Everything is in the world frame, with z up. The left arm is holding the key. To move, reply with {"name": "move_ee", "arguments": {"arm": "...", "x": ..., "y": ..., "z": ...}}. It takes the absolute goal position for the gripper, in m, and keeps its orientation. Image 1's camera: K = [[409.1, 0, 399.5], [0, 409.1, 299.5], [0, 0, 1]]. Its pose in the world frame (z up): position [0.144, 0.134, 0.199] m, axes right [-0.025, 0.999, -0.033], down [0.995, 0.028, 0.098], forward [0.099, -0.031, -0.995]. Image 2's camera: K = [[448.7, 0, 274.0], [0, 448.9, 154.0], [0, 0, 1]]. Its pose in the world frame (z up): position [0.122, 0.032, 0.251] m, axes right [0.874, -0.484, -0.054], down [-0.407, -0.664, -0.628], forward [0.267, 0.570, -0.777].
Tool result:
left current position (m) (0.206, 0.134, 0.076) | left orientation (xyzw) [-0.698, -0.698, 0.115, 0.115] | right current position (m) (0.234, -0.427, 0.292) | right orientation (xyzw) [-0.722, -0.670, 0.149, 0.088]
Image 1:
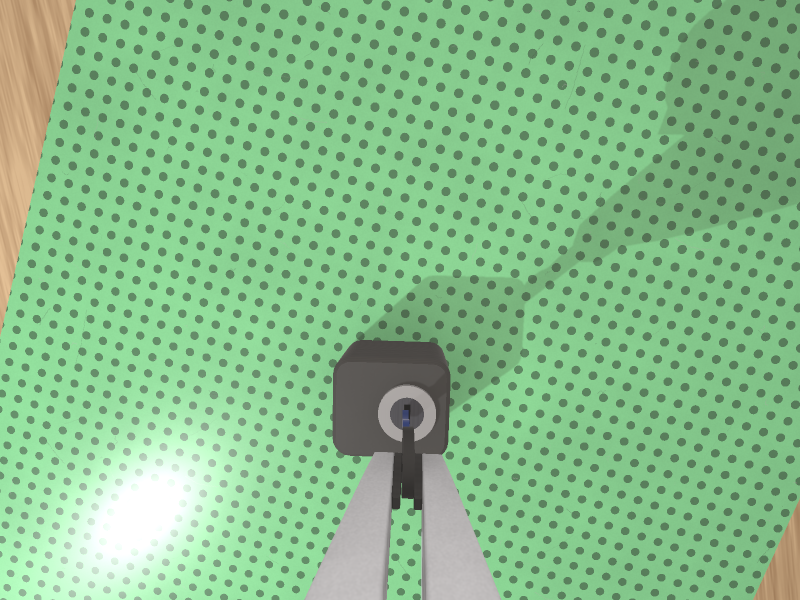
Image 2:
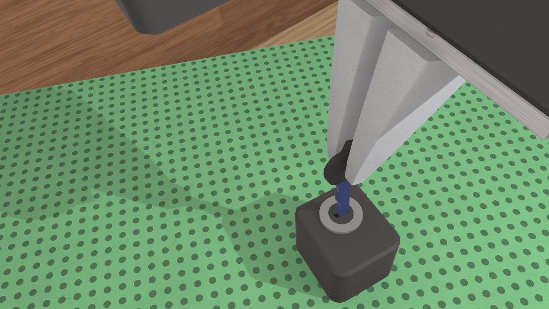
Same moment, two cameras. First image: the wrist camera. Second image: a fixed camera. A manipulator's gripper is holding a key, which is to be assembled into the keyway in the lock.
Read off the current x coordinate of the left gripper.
0.206 m
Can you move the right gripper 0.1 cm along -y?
{"name": "move_ee", "arguments": {"arm": "right", "x": 0.234, "y": -0.428, "z": 0.292}}
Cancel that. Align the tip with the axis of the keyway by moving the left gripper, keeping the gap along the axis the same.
{"name": "move_ee", "arguments": {"arm": "left", "x": 0.206, "y": 0.135, "z": 0.076}}
